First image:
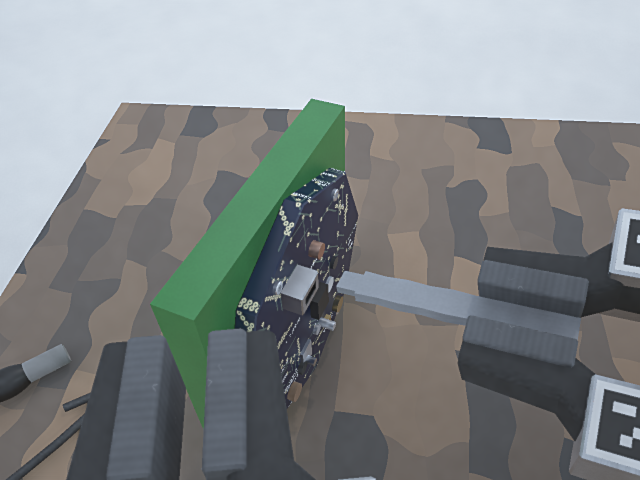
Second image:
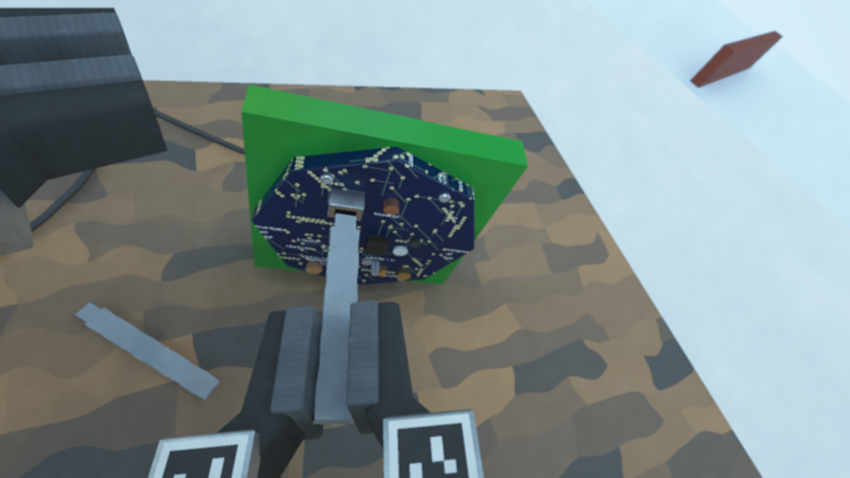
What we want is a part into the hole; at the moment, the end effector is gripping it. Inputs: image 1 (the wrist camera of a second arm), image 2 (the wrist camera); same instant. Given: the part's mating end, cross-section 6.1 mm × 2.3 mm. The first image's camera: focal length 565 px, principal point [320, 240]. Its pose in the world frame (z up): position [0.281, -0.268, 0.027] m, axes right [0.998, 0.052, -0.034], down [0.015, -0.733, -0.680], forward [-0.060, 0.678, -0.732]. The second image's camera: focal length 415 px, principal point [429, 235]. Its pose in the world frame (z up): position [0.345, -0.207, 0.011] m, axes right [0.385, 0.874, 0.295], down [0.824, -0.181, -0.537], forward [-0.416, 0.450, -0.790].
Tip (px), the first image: [341, 281]
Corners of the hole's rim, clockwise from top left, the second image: [335, 209], [356, 211], [355, 217], [334, 214]
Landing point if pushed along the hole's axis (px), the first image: [307, 270]
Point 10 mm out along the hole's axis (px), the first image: [342, 303]
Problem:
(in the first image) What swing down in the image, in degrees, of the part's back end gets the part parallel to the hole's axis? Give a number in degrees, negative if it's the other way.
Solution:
5
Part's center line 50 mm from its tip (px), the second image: [335, 374]
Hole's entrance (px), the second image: [345, 213]
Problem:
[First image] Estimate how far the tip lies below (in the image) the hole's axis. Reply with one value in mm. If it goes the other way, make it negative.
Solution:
-5.9
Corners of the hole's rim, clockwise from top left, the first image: [315, 281], [315, 288], [306, 305], [305, 299]
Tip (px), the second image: [345, 217]
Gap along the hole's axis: 10.1 mm
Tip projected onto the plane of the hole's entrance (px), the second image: [347, 192]
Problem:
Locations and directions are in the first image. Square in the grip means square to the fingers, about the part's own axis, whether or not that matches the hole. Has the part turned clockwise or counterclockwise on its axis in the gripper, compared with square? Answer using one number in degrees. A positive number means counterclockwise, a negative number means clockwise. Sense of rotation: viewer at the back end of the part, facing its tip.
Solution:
-18
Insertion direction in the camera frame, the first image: [-0.91, -0.27, 0.30]
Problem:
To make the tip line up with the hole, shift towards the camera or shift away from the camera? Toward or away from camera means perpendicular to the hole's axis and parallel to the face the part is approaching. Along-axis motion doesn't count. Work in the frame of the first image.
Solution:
Away
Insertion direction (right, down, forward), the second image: [-0.05, -0.83, 0.55]
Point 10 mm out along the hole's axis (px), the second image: [343, 237]
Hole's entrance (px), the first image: [310, 293]
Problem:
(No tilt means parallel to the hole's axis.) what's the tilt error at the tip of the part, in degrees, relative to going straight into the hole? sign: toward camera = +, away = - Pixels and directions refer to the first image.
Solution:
-7°
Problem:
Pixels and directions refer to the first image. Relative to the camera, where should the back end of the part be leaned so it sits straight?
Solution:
Away from the camera
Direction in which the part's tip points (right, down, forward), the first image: [-0.90, -0.18, 0.40]
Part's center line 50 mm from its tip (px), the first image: [531, 324]
